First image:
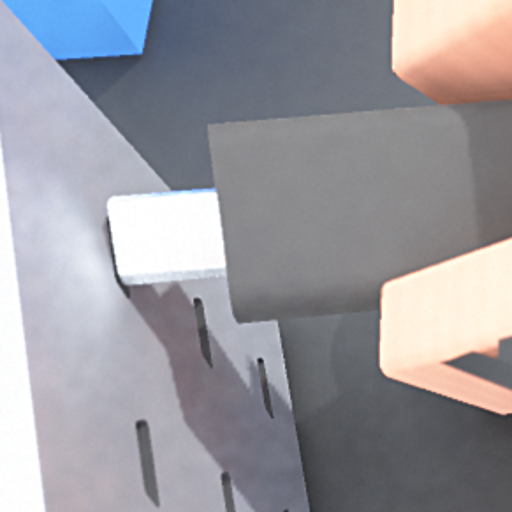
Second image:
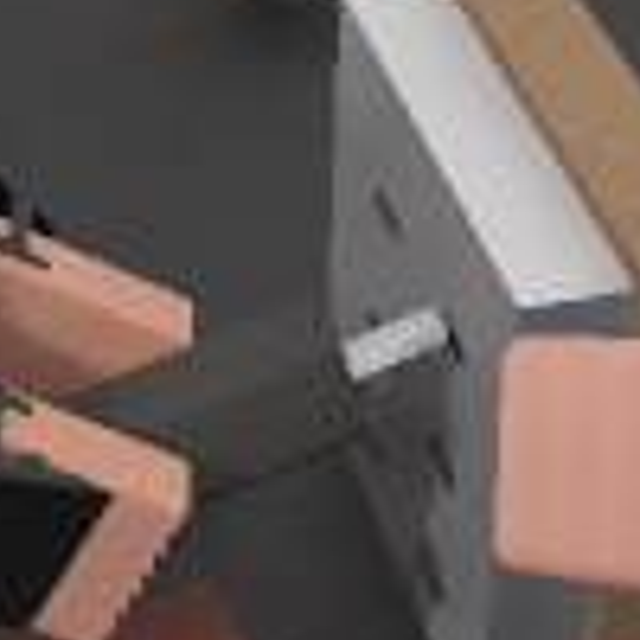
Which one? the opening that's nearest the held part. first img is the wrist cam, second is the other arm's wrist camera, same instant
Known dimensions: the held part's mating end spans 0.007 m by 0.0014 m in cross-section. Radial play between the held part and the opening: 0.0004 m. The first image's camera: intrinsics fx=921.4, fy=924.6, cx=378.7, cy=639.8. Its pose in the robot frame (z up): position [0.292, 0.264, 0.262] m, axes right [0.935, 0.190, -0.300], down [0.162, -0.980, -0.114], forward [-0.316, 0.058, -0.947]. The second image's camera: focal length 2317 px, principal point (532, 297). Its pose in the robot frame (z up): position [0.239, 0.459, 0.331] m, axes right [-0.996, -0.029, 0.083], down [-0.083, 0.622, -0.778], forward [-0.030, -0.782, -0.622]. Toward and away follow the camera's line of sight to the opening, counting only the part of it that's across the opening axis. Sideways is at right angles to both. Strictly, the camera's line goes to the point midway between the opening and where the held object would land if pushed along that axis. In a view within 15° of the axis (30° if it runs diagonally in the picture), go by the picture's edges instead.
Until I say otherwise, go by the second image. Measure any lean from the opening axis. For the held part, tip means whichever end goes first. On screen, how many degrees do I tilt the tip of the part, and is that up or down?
13°, down
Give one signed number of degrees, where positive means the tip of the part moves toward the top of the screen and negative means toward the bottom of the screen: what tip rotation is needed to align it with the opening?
-13
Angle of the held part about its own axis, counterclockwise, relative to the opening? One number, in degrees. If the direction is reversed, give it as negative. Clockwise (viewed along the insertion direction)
23
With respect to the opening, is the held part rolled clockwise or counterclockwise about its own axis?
Counterclockwise
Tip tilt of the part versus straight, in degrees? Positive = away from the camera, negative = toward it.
-16°
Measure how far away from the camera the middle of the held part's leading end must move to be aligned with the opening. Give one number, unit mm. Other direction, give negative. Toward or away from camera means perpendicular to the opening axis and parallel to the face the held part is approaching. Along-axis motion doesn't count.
1.2
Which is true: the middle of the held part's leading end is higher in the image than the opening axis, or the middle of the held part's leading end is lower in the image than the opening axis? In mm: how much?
Higher, 1.5 mm
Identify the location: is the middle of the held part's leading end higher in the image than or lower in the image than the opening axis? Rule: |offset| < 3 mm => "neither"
neither
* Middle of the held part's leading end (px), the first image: (114, 240)
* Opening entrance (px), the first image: (118, 254)
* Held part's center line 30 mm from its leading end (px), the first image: (463, 209)
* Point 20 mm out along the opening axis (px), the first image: (330, 173)
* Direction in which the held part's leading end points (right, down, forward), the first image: [-0.99, 0.12, -0.06]
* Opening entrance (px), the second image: (451, 337)
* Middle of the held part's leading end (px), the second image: (442, 321)
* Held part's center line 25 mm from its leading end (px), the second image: (184, 429)
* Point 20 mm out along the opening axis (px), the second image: (236, 374)
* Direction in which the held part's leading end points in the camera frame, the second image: [0.92, -0.38, 0.05]
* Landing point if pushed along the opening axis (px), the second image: (452, 319)
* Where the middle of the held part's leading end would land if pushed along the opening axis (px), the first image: (105, 244)
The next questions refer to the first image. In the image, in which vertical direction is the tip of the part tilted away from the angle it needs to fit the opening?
Up
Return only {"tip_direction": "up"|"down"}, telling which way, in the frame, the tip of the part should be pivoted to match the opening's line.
{"tip_direction": "down"}
